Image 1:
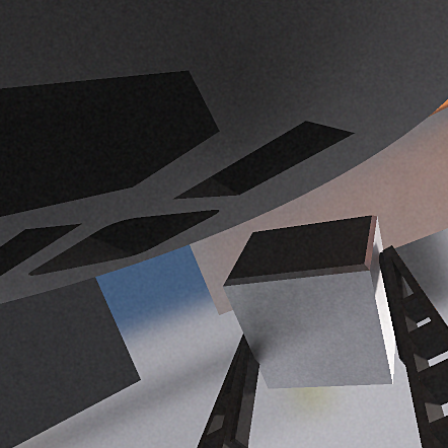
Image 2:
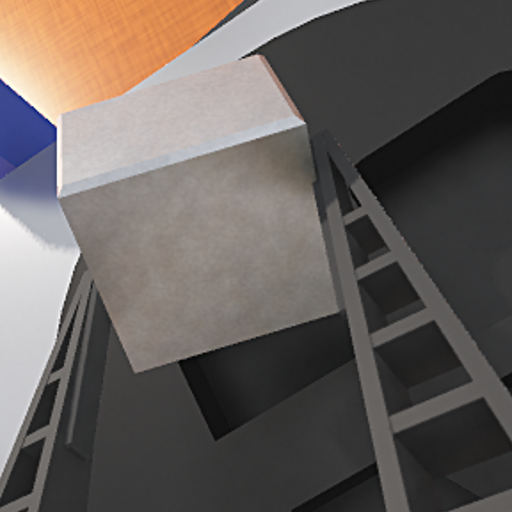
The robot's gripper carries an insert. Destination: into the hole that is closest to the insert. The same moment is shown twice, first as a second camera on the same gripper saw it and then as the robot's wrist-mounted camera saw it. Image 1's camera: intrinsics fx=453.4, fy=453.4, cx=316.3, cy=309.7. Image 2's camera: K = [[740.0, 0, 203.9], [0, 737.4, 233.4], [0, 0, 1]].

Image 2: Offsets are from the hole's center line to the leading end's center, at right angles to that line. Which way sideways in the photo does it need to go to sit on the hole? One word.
right
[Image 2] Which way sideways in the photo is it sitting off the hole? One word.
left
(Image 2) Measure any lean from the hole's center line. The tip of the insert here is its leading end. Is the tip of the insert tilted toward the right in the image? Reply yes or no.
no
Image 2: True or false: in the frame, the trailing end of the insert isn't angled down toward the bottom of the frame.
True
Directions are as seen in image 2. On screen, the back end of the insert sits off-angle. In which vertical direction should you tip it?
Down
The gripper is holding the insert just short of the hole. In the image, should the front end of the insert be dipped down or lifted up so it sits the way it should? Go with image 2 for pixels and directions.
up
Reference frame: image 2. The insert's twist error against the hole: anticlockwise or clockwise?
The twist error is clockwise.
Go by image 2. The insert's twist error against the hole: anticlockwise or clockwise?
The twist error is clockwise.
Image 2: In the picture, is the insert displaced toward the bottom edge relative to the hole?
No
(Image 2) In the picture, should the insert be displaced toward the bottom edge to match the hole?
Yes
